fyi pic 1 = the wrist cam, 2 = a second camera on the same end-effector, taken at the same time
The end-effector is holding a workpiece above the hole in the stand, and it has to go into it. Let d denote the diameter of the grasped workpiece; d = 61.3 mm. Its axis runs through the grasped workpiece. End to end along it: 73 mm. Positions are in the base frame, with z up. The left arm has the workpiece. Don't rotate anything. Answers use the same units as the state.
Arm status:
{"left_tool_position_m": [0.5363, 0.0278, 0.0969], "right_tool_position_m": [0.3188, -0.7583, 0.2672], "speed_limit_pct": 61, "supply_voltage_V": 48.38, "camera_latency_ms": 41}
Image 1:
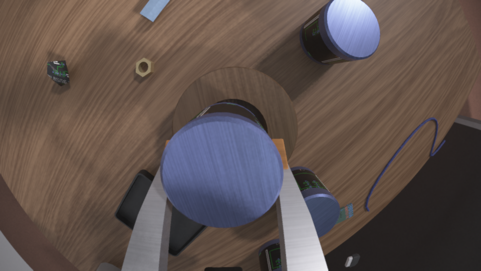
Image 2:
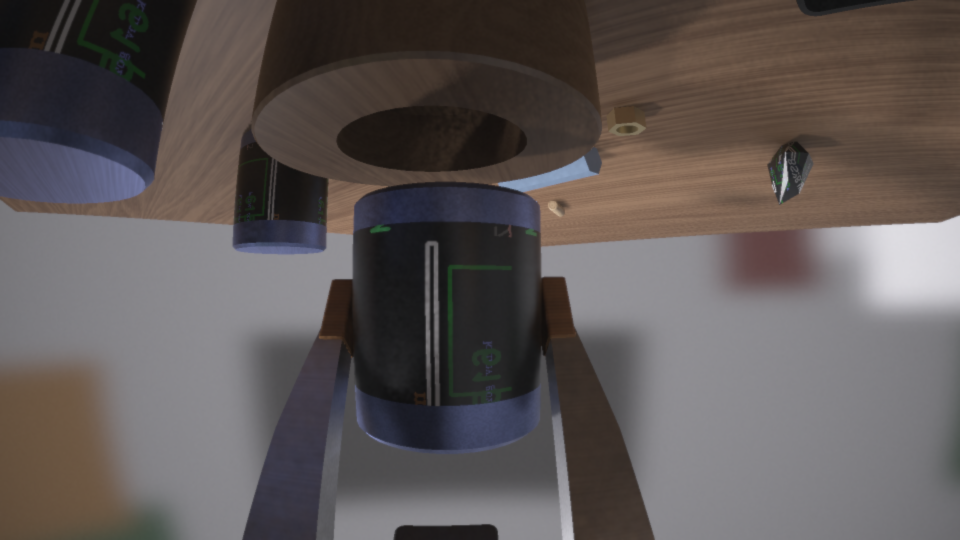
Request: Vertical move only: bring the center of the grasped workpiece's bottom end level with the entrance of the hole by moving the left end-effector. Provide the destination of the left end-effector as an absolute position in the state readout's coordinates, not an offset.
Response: [0.5363, 0.0278, 0.0765]
